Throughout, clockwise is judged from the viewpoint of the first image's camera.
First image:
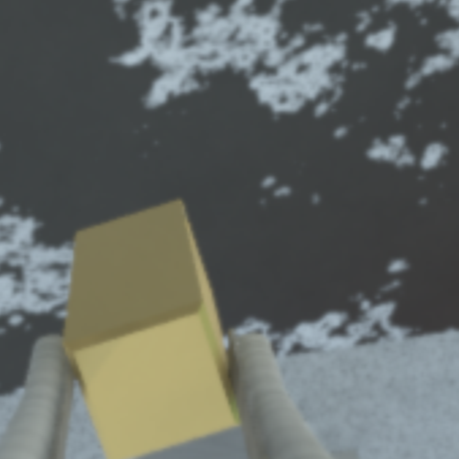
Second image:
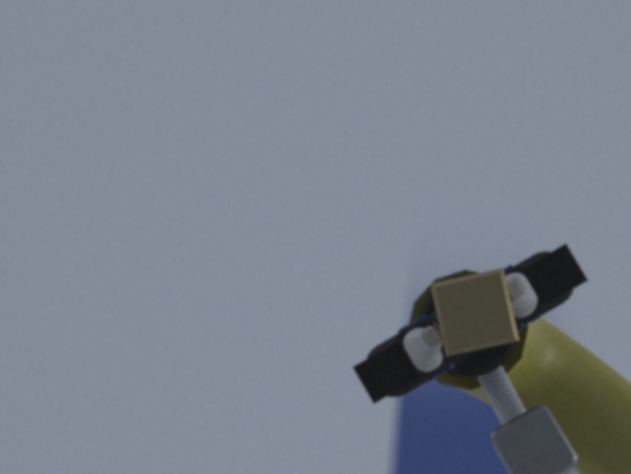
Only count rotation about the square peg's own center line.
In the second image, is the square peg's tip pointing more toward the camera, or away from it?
Toward

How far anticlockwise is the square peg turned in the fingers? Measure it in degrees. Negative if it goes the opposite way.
17.7
